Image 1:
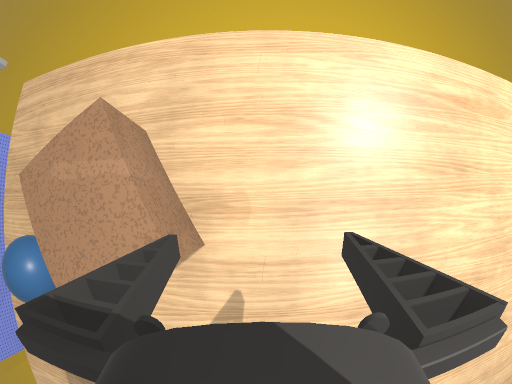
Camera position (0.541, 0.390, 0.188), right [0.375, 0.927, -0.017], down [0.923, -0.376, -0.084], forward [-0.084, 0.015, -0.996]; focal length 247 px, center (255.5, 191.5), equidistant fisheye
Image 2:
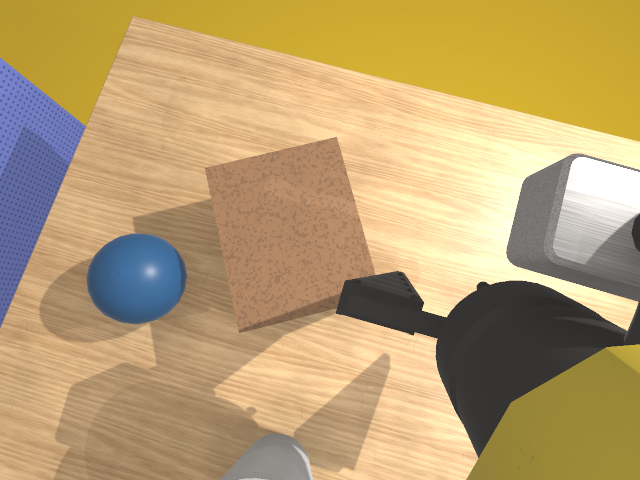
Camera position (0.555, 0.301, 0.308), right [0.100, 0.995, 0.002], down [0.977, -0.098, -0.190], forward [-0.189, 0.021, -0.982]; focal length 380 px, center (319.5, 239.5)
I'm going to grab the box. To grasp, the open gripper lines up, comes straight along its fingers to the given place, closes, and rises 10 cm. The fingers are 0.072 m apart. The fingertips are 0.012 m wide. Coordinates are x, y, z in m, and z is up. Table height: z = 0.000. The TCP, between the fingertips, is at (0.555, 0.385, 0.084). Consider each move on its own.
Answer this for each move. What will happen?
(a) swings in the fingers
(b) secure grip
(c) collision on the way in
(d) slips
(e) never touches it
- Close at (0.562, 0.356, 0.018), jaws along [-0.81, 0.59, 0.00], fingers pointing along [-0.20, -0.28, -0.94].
e
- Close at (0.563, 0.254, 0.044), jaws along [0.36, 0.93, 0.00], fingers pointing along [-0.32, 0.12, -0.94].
d
